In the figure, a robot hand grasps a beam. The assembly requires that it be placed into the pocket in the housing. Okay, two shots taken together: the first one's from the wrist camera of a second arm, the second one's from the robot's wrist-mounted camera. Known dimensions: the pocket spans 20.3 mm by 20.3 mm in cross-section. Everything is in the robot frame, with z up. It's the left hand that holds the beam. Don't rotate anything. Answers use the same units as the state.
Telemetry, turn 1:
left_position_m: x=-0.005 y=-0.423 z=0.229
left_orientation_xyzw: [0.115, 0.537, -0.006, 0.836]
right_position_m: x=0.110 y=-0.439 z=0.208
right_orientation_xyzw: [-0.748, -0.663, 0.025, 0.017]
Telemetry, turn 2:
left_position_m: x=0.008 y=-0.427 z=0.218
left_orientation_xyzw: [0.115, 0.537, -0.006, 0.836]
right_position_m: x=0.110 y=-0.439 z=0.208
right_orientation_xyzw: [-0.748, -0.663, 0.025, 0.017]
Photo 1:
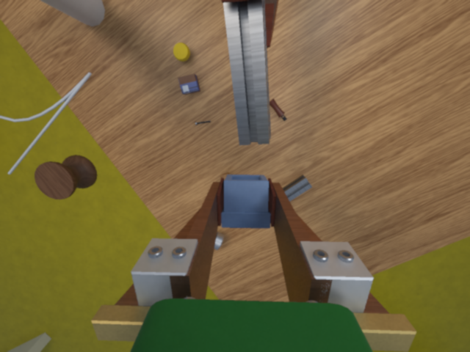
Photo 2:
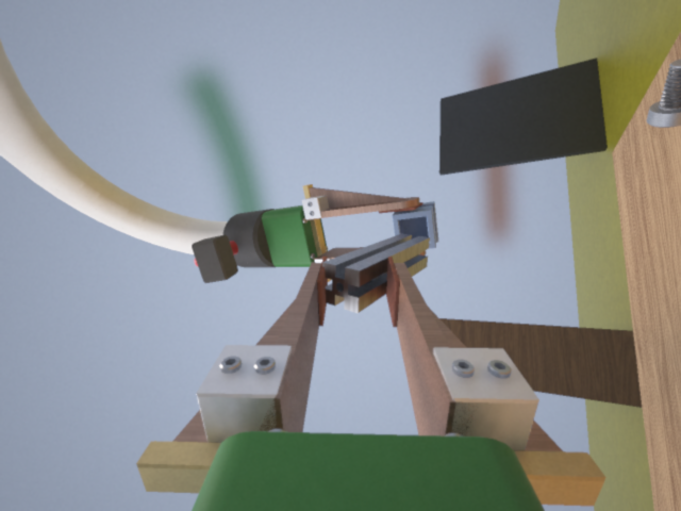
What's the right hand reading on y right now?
-0.439 m
